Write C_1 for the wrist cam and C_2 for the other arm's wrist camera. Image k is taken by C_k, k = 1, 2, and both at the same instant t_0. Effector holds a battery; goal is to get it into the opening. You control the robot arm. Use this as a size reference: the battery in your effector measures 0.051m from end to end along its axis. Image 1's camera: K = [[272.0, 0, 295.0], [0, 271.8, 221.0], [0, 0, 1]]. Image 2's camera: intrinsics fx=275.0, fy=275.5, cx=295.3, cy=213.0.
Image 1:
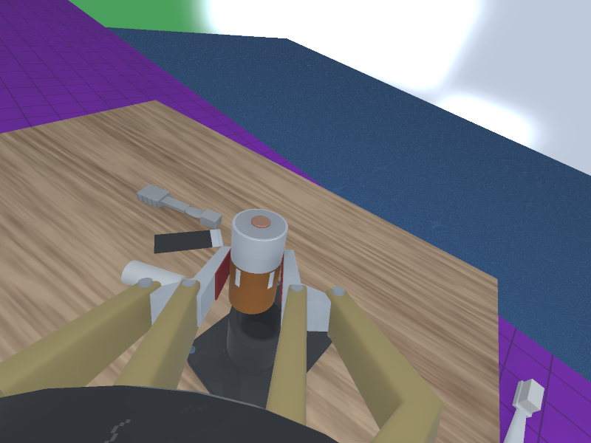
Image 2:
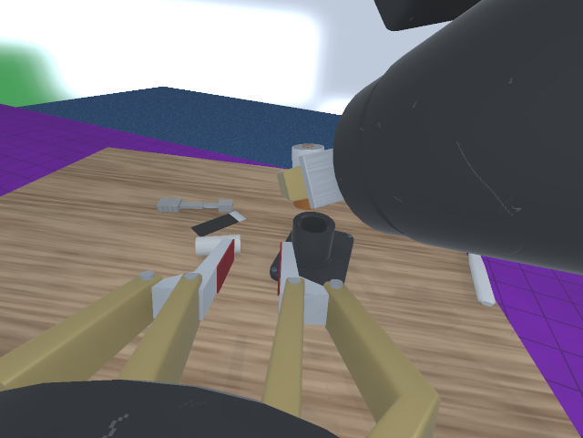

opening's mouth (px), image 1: (261, 316)
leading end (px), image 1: (252, 295)
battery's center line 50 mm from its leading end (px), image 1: (260, 222)
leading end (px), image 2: (308, 204)
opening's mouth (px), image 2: (314, 222)
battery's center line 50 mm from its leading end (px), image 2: (307, 146)
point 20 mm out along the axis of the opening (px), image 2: (316, 204)
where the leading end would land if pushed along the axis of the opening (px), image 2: (305, 224)
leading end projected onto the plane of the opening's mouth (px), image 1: (248, 313)
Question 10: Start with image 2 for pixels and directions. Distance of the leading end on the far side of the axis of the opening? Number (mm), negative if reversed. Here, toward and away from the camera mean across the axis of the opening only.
-3.6
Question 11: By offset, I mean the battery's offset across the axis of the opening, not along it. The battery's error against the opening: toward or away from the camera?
Toward
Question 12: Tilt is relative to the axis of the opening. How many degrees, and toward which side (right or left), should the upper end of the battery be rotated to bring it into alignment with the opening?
7° to the right
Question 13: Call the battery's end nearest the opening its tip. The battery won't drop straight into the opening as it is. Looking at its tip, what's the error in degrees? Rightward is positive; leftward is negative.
+7°
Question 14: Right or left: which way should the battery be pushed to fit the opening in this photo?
It should be pushed to the right.
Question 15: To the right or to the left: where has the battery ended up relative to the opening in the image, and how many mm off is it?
To the left, 7.5 mm
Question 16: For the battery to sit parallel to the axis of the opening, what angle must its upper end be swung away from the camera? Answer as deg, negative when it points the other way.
-7
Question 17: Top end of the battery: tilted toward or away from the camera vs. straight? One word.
away
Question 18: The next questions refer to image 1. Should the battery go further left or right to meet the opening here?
right
